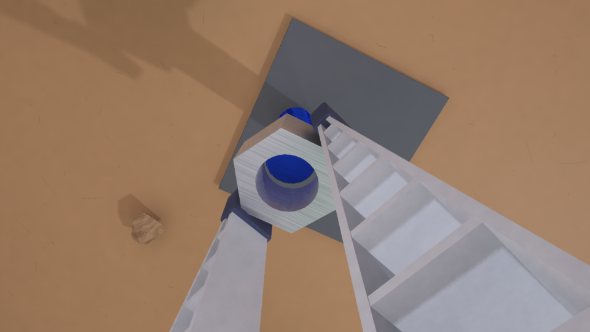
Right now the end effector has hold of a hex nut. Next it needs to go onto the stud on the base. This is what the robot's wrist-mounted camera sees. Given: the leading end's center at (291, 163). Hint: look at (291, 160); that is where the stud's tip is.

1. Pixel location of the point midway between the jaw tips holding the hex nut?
(290, 168)
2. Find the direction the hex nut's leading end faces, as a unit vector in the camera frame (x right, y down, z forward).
[0.09, -0.41, 0.91]
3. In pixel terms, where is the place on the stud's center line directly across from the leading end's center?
(290, 165)
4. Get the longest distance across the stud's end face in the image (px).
48 px
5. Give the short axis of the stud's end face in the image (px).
46 px
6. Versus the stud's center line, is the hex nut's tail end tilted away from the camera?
yes
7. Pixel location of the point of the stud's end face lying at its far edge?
(288, 182)
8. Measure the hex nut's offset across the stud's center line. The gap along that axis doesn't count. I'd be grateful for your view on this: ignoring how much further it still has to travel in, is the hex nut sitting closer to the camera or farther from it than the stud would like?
closer
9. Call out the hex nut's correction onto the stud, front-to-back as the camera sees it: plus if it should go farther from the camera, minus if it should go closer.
+1 mm
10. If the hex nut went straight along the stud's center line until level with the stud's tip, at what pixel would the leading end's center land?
(292, 158)
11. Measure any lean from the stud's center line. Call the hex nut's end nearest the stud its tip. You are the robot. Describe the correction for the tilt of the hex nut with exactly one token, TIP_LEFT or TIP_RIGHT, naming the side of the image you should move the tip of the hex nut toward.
TIP_LEFT
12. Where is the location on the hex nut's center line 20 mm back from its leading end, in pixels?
(286, 183)
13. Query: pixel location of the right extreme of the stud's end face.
(315, 163)
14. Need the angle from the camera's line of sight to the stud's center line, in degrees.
19°
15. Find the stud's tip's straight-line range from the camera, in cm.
16.0 cm
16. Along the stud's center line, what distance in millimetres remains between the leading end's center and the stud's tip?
6 mm
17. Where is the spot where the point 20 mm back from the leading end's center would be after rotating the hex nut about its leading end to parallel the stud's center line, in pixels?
(289, 180)
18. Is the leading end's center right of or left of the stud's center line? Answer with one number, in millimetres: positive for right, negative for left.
0
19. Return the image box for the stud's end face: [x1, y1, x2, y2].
[267, 137, 315, 182]
